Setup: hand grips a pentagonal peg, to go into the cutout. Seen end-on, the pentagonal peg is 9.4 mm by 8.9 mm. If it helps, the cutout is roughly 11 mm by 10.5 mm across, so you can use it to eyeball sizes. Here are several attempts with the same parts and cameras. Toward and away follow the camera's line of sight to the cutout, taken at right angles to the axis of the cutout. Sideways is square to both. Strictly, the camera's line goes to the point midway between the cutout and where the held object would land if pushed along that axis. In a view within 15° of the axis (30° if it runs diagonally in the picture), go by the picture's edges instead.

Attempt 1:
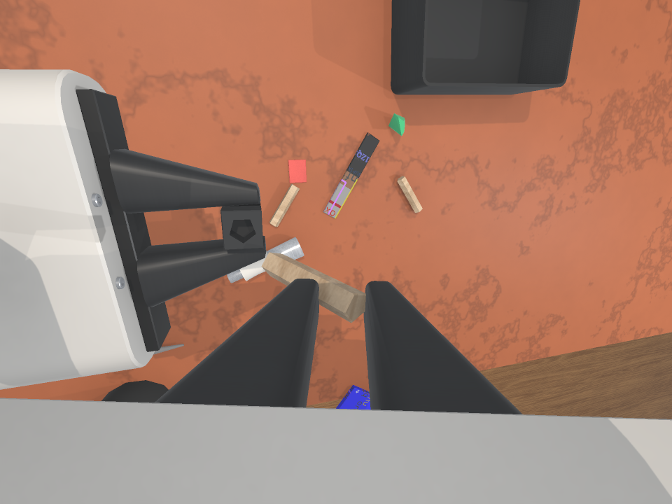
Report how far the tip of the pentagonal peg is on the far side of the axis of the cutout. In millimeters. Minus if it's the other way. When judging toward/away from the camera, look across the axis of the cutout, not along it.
6.3
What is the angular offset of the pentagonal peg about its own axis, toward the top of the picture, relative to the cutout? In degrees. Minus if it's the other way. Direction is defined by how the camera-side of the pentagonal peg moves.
18

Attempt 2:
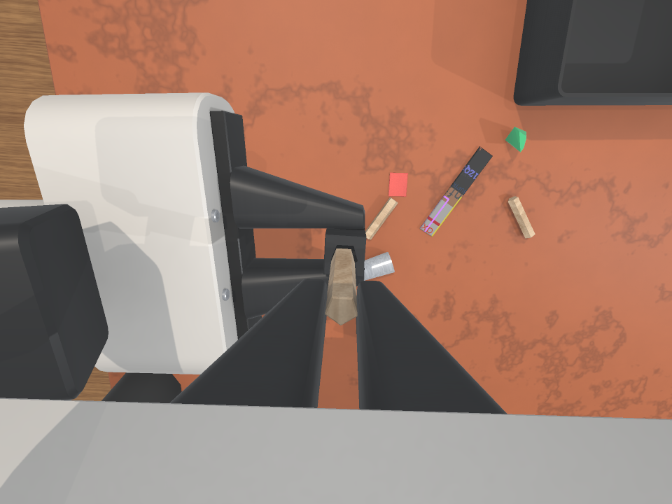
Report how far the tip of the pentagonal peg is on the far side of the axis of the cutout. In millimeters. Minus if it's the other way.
-0.2
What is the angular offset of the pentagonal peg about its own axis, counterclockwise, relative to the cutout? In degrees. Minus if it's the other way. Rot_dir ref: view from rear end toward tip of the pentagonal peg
0

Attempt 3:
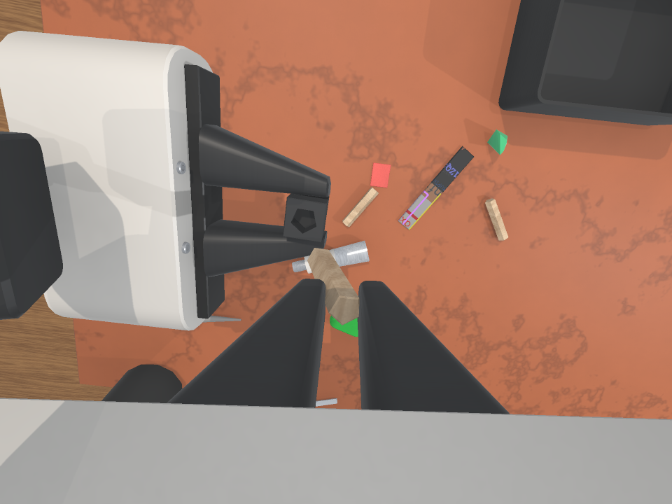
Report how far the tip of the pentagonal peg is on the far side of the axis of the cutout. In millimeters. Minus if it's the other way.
8.6
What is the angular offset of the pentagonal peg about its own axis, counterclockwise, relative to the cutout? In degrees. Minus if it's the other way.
-4

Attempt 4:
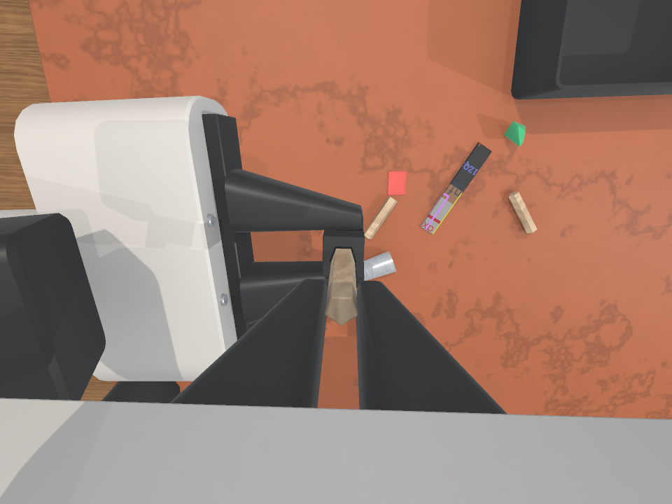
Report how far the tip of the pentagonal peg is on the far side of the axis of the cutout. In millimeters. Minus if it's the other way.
0.0
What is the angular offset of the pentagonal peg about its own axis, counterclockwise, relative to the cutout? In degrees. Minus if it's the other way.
0

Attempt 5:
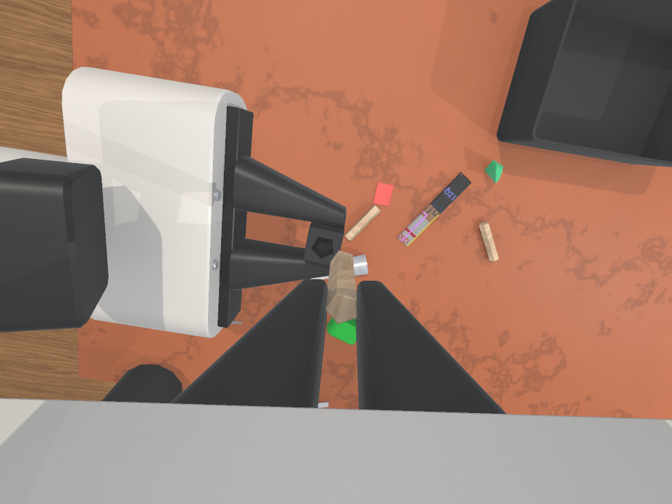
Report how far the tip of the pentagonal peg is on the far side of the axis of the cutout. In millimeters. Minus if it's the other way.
-3.3
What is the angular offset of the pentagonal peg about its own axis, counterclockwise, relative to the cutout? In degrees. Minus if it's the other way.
-4

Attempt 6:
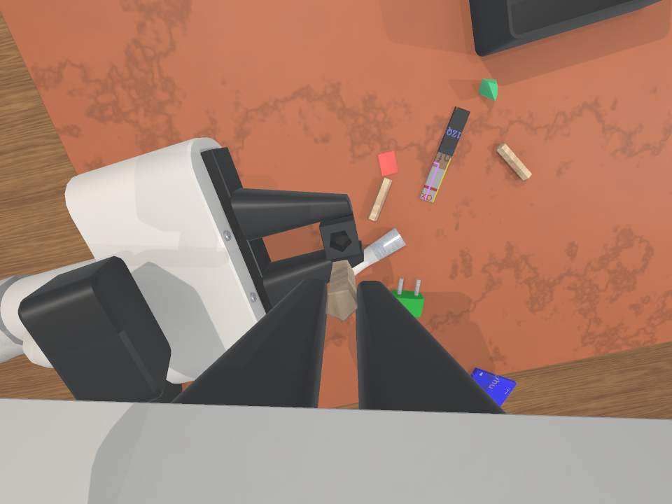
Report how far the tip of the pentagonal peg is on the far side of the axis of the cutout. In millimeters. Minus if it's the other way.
3.6
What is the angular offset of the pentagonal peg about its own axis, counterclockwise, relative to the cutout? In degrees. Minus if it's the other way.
-1

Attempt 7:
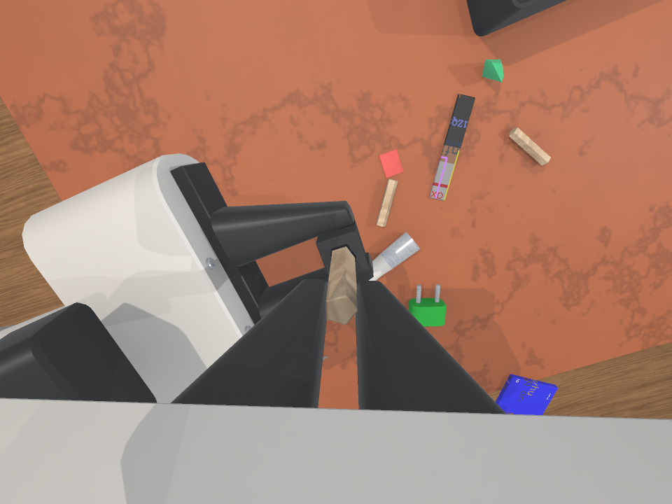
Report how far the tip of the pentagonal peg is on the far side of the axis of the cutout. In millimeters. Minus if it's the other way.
0.0
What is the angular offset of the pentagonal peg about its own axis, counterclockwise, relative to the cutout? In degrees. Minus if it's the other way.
0

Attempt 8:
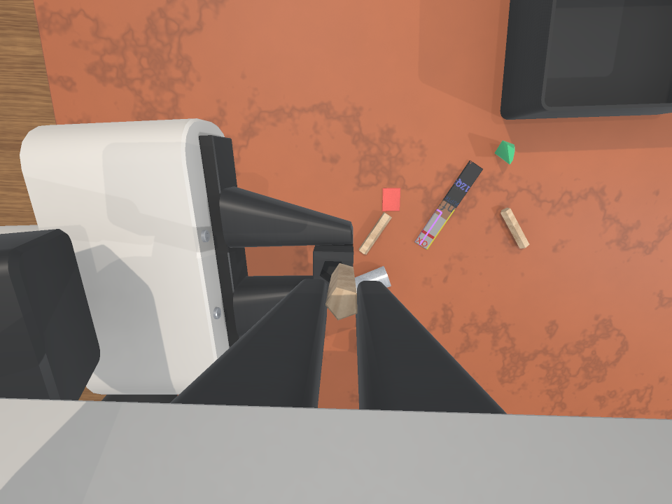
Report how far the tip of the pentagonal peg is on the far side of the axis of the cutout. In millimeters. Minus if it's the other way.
-0.4
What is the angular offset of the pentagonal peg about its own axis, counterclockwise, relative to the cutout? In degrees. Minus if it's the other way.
-14
